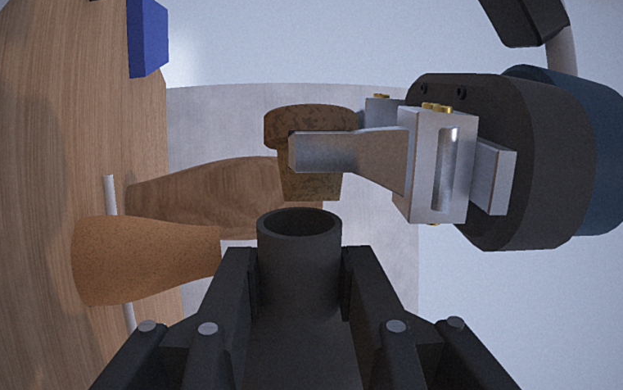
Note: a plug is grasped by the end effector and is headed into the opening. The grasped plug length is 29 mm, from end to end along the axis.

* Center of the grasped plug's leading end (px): (311, 200)
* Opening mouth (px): (299, 221)
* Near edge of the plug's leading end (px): (312, 201)
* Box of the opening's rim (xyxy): [263, 209, 335, 236]
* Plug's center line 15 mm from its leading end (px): (311, 156)
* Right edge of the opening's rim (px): (335, 221)
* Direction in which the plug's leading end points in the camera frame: [0.01, 1.00, 0.09]
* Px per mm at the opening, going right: 3.1
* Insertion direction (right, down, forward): [0.01, 0.92, 0.40]
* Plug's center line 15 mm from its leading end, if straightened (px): (312, 157)
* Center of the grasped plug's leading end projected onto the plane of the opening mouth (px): (311, 214)
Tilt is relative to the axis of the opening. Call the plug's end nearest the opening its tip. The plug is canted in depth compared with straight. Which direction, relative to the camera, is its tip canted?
Toward the camera
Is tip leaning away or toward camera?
toward
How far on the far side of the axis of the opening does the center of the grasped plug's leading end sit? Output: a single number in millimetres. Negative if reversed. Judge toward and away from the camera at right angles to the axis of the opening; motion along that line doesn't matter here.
6
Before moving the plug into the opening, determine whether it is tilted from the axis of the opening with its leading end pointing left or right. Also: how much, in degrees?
Right, 1°
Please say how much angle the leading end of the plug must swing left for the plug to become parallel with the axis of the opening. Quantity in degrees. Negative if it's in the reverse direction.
1
